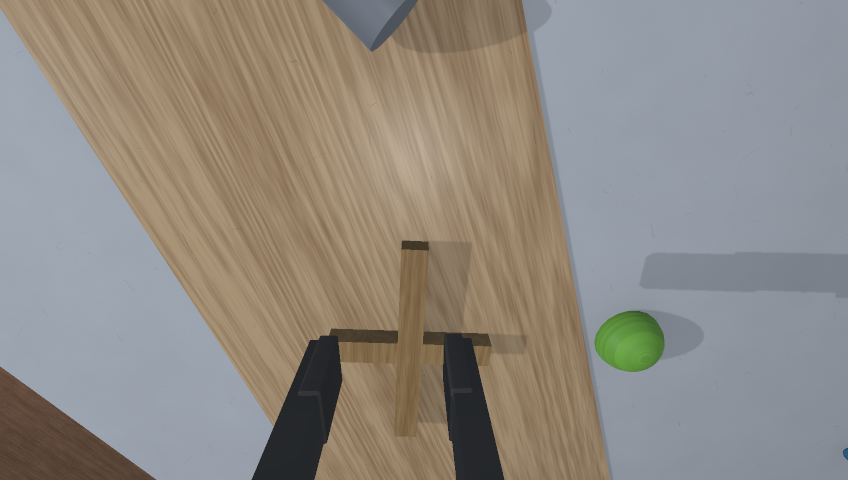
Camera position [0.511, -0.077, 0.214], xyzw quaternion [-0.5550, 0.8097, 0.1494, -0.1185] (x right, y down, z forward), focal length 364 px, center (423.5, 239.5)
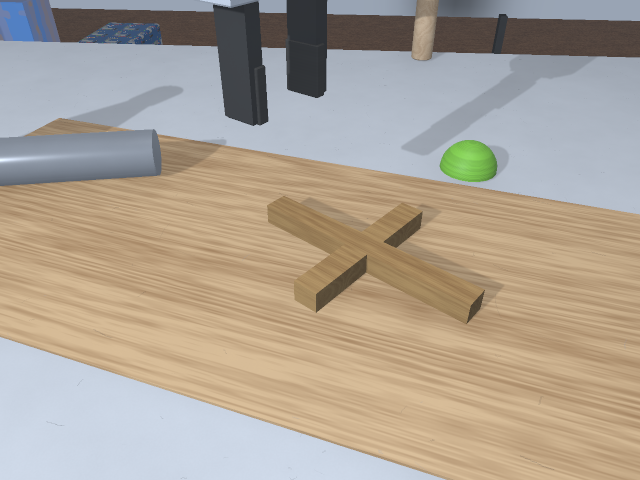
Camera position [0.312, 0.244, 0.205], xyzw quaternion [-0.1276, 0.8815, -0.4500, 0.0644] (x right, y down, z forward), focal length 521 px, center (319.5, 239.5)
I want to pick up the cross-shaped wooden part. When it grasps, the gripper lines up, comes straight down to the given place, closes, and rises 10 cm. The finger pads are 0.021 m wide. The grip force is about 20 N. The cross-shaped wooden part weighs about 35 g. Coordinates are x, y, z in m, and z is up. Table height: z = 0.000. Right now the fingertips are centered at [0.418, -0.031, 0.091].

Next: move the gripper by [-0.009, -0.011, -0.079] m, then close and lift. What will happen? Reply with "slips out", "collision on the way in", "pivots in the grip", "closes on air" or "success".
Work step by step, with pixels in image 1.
Open fingertips: [386, 277] and [455, 277]
Their height above the table: 0.011 m
Way in: clear.
The fingers overlap it by 0.003 m from their tips.
Width at the pads: 0.018 m
Once gripped, the pads press on it head-on.
Weight: about 35 g
Center of mass: [409, 347], 0.056 m horizontally from the middle of where it's gripped
The pads can hold that.
Answer: success

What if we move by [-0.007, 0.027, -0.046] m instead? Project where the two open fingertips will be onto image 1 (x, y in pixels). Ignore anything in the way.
[317, 326] and [396, 325]

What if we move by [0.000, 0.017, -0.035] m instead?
[323, 322] and [407, 321]

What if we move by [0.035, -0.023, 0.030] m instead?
[341, 316] and [484, 314]

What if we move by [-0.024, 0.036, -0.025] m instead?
[306, 382] and [390, 380]

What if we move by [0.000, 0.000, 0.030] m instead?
[323, 418] and [449, 416]

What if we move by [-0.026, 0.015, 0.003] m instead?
[332, 418] and [430, 416]

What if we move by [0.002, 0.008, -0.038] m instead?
[339, 310] and [422, 309]
